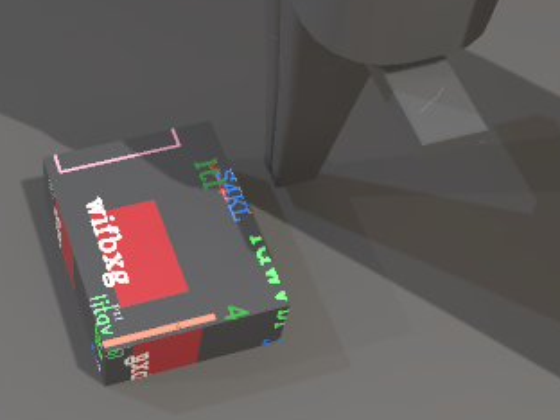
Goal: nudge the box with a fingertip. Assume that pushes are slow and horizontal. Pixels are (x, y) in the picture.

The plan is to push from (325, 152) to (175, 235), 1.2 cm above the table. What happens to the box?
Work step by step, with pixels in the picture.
In the picture, it goes mostly left.
The center of mass is at (159, 248).
The push's line passes through the center of mass.
Pushing left, through the center of mass, slides it with almost no turn.
Answer: It slides along with almost no turn.
